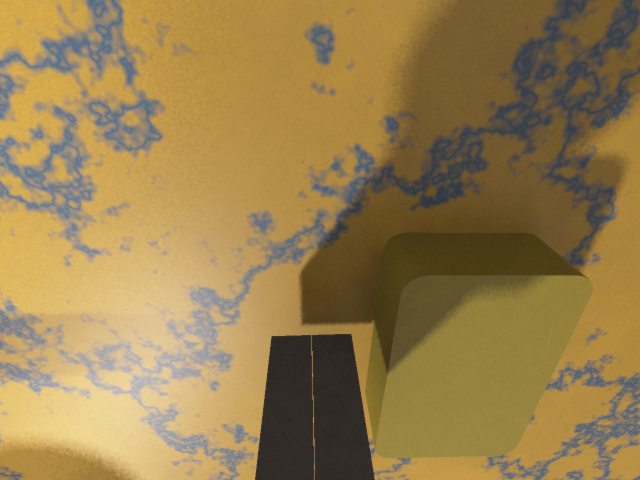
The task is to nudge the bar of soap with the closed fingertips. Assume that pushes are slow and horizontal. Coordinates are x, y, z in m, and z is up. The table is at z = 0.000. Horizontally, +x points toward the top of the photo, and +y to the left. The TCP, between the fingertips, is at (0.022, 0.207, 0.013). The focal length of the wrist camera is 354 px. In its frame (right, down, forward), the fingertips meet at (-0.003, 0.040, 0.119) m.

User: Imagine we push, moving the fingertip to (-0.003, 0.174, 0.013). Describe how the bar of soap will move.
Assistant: It slides, and turns counterclockwise by about 25° (seen from above).
